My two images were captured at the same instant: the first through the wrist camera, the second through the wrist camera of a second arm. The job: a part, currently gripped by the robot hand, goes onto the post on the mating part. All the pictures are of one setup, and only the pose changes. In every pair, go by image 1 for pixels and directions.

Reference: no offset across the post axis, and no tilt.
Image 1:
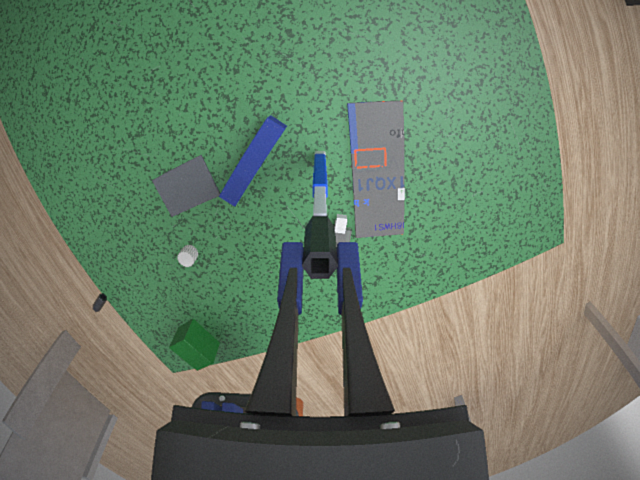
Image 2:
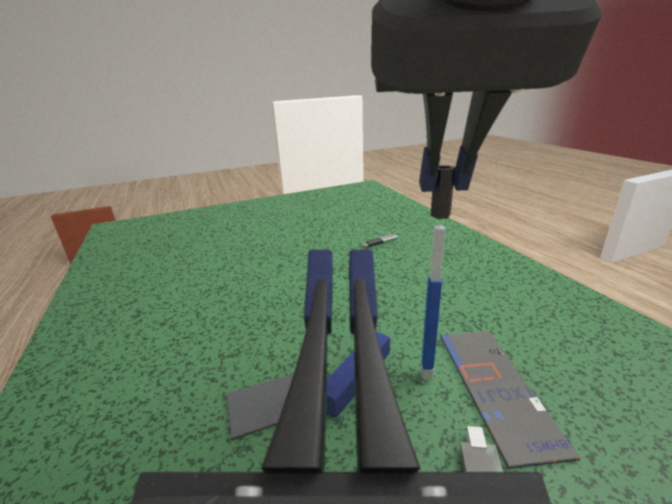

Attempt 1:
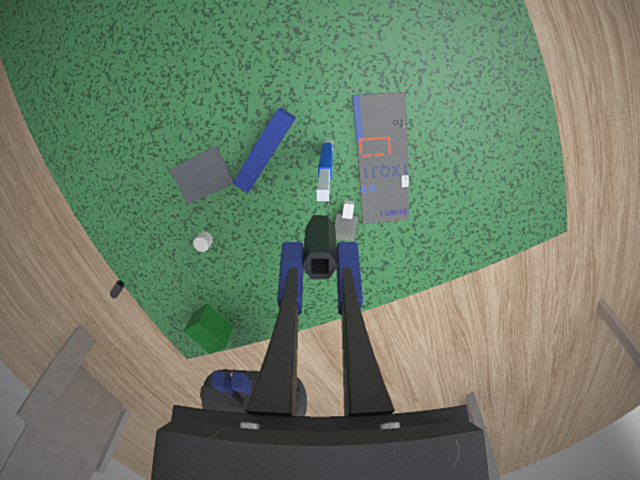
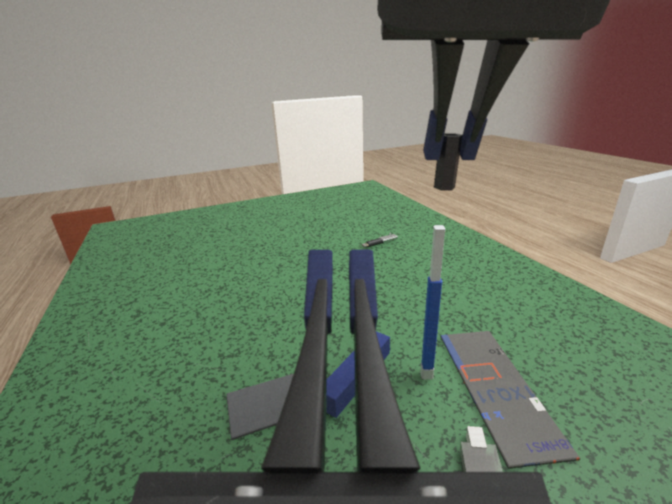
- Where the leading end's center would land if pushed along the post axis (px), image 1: (322, 203)
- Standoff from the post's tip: 28.4 mm

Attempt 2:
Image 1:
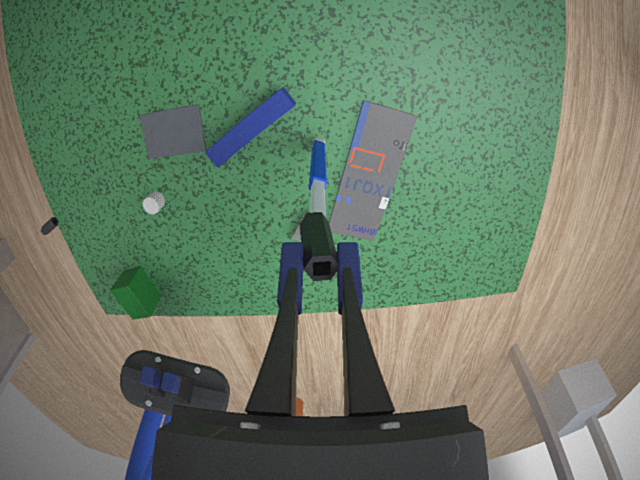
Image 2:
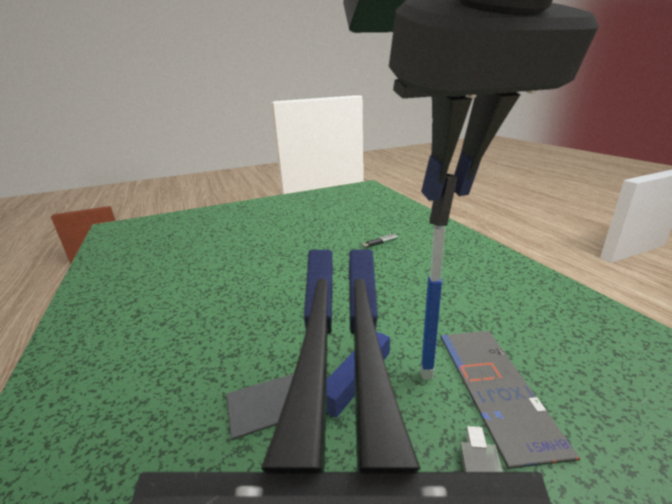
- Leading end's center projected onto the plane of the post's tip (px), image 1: (314, 219)
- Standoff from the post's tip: 3.4 mm

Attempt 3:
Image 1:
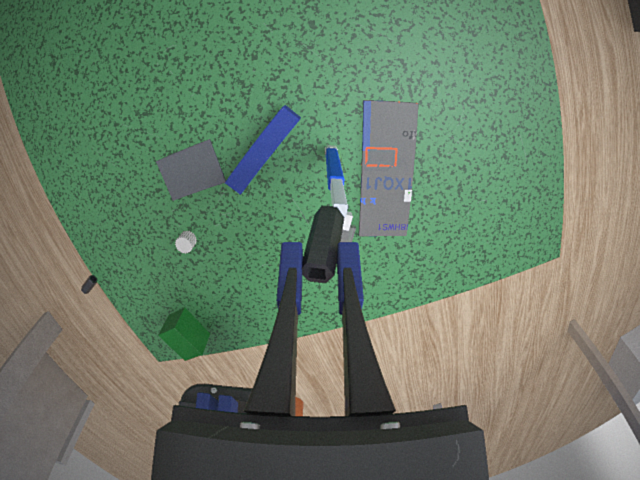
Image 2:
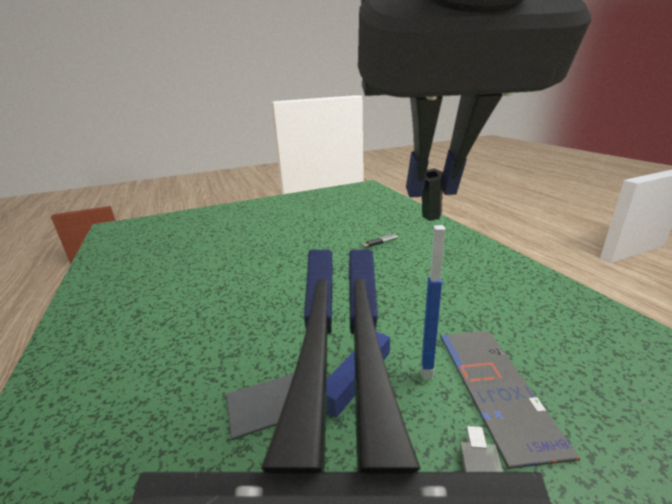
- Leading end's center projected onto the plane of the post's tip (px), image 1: (329, 207)
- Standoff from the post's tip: 8.8 mm

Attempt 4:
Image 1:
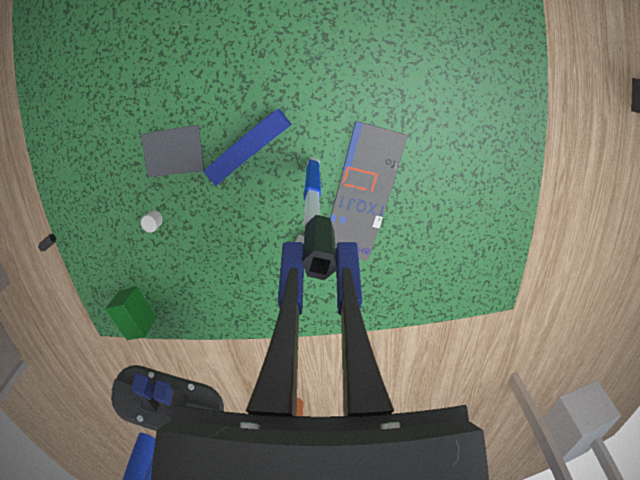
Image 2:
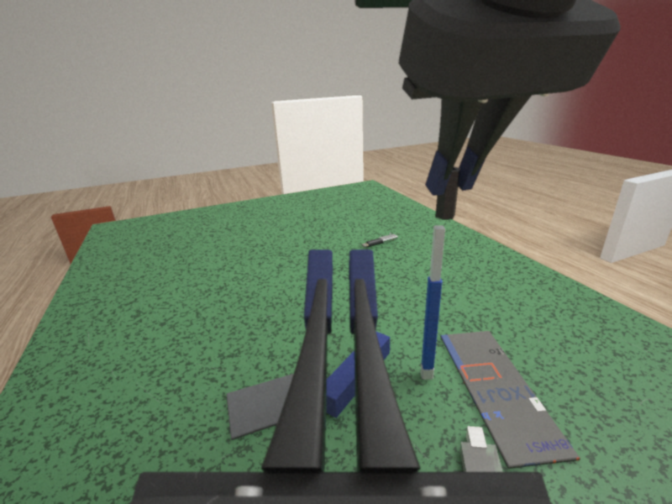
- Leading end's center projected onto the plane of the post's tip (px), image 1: (319, 221)
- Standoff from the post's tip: 7.0 mm

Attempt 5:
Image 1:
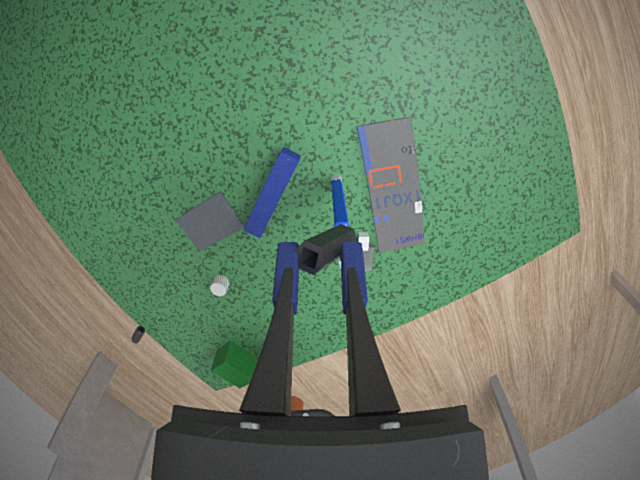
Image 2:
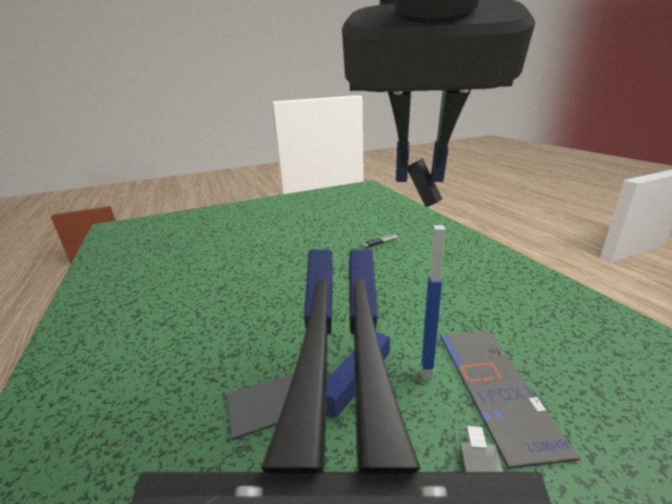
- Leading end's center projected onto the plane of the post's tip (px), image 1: (343, 228)
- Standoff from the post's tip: 9.4 mm
